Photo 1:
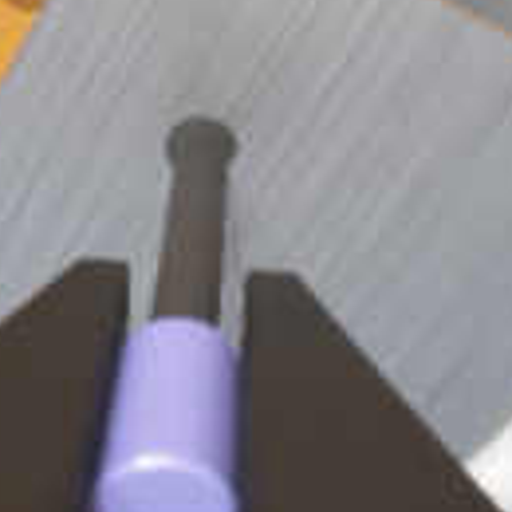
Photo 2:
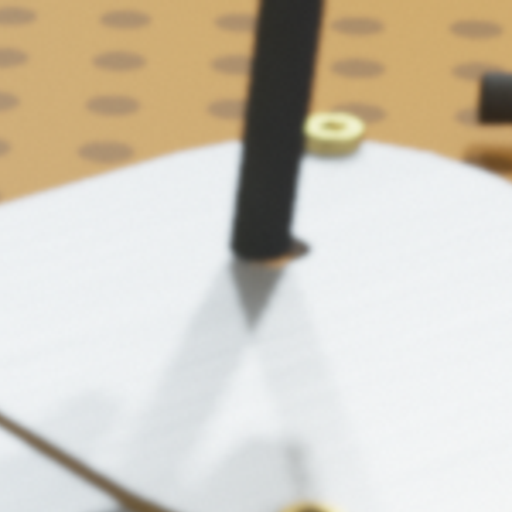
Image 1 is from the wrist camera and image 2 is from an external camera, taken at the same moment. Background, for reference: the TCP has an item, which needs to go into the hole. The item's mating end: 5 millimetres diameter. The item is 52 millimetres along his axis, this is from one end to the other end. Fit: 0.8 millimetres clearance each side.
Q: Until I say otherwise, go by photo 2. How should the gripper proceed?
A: Swing the item's back end 2° left and 6° towards the camera, pivoting on its tip. Shift the item 0.8 mm right and 2.2 mm away from the camera. Then guide it straight in.
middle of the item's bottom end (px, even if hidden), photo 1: (200, 173)
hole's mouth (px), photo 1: (201, 149)
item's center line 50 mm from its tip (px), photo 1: (165, 494)
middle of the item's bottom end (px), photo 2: (258, 254)
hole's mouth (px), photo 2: (269, 247)
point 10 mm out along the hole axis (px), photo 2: (281, 125)
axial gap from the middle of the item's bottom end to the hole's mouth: 0.4 mm
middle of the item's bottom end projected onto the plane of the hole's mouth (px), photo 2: (257, 259)
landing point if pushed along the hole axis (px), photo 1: (200, 171)
